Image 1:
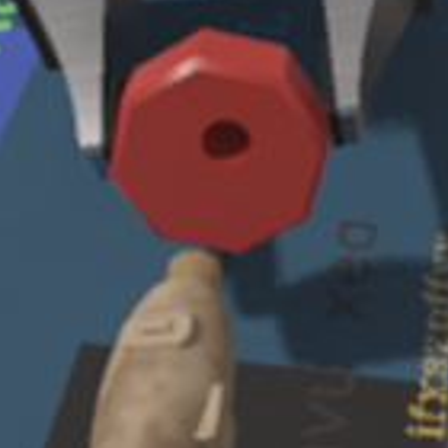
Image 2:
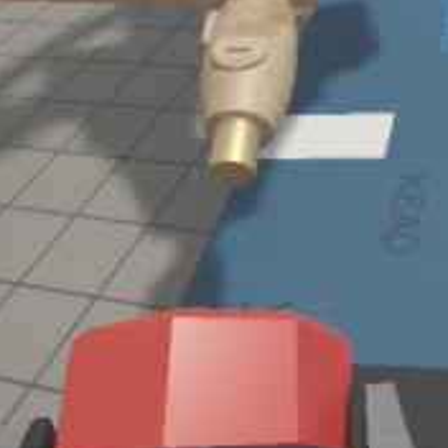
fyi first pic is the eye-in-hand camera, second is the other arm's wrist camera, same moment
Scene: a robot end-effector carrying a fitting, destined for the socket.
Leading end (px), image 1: x=196, y=269
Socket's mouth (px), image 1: x=226, y=142
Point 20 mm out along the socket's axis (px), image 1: x=215, y=196
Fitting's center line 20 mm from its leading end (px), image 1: x=173, y=366
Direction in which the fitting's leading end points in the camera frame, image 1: [0.03, -0.60, 0.80]
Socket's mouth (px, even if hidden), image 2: x=186, y=339
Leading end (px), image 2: x=231, y=174
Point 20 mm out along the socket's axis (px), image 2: x=195, y=206
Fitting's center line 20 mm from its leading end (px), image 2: x=246, y=85
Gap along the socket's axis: 2.87 cm
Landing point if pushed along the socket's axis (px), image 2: x=224, y=349
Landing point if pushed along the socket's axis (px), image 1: x=214, y=183

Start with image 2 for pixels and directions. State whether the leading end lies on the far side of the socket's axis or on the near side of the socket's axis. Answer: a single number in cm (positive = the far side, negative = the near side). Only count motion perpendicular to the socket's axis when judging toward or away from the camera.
0.68

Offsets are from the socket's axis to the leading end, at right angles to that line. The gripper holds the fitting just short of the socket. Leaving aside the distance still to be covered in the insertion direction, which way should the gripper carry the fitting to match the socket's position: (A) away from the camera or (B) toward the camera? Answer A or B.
B

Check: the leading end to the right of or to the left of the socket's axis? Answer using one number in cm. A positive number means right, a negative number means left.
0.54

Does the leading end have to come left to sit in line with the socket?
Yes

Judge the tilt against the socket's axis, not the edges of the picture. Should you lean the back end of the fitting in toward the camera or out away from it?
toward

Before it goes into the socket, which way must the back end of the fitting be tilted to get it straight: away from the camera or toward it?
The back end must be tilted 8° toward the camera.

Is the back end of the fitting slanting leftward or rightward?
It slants rightward.

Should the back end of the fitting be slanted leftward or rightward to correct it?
It should be slanted leftward.
